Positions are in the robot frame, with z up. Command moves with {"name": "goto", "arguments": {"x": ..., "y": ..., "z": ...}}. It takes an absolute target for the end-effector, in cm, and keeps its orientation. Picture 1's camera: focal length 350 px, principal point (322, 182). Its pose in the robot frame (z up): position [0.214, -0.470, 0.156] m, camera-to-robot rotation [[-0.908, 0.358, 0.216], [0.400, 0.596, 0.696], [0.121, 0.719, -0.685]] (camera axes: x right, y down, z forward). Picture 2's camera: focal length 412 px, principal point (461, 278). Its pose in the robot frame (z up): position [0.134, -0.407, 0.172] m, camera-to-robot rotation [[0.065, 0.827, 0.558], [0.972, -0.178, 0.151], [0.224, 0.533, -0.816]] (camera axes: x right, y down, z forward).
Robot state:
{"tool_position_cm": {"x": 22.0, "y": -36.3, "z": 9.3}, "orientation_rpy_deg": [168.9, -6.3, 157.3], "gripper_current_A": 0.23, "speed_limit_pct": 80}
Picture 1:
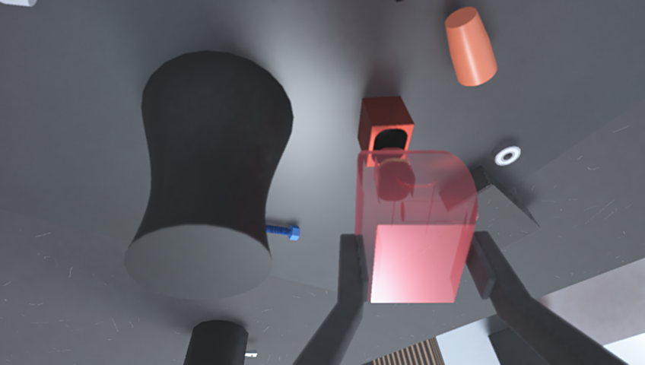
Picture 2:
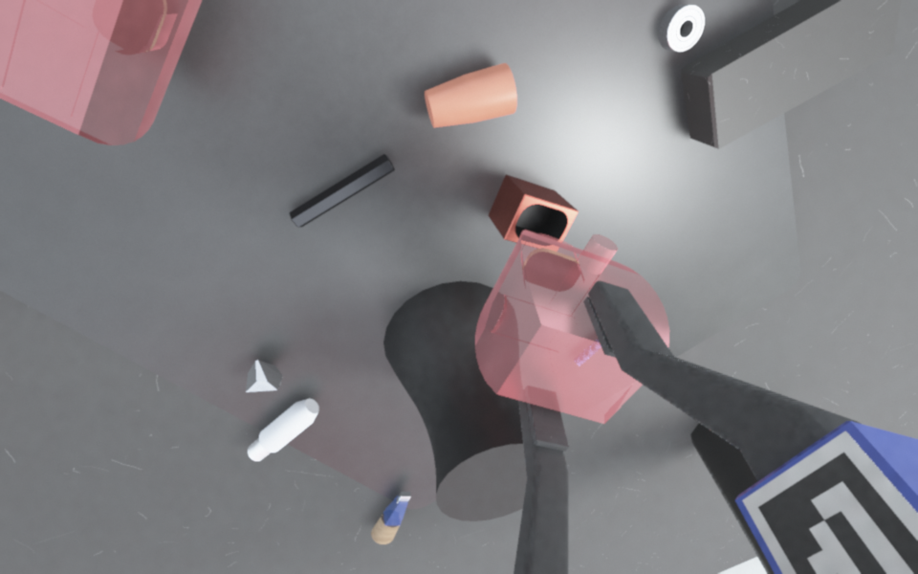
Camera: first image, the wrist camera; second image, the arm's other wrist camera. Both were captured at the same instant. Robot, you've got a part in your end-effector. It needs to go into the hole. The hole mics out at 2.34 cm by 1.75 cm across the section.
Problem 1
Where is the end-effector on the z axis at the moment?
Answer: 9.3
